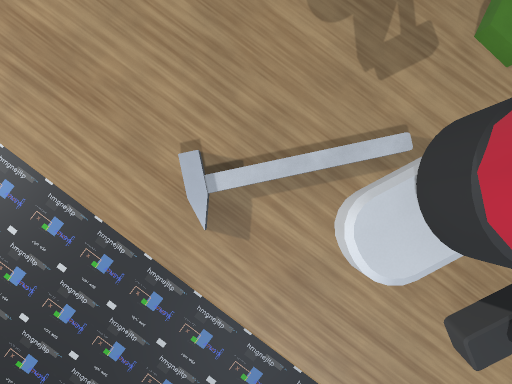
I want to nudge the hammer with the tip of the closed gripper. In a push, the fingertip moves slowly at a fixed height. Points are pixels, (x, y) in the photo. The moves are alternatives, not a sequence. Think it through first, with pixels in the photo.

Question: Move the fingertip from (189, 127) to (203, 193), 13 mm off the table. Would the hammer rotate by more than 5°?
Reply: Center of mass: (212, 180)
Looking along the push, its line passes 13 mm right of the center of mass.
Pushing on the right turns it counterclockwise.
Answer: Yes.

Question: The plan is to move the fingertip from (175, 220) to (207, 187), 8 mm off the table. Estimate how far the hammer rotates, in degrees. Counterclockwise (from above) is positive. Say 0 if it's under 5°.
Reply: Center of mass: (212, 180)
Looking along the push, its line passes 1 mm right of the center of mass.
That leaves almost no lever to turn it.
Answer: 0

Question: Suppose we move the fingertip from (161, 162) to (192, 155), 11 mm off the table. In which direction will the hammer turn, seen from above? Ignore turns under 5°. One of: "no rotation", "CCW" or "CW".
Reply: Center of mass: (212, 180)
Looking along the push, its line passes 32 mm left of the center of mass.
Pushing on the left turns it clockwise.
Answer: CW

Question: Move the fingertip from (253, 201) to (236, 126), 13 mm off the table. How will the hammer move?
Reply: Center of mass: (212, 180)
Looking along the push, its line passes 39 mm right of the center of mass.
Pushing on the right turns it counterclockwise.
Answer: It slides, and turns counterclockwise by about 55° (seen from above).

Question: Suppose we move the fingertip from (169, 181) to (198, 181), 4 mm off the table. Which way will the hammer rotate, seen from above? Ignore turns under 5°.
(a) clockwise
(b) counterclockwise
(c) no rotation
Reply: Center of mass: (212, 180)
The line of the push goes through the center of mass.
That leaves almost no lever to turn it.
Answer: c
